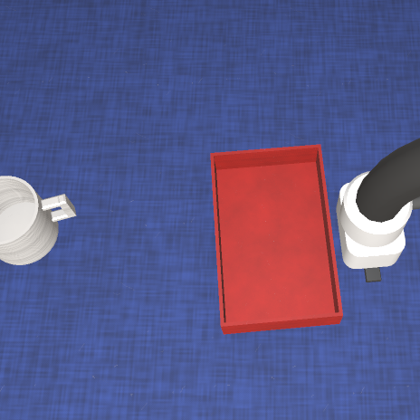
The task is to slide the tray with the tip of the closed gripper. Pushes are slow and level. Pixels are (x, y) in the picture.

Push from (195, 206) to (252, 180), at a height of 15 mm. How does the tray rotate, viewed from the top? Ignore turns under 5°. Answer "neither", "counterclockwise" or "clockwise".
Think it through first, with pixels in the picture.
In the picture, it goes mostly right.
The center of mass is at (273, 238).
The push's line passes above the center of mass.
Pushing right, above the center of mass, turns it clockwise.
Answer: clockwise
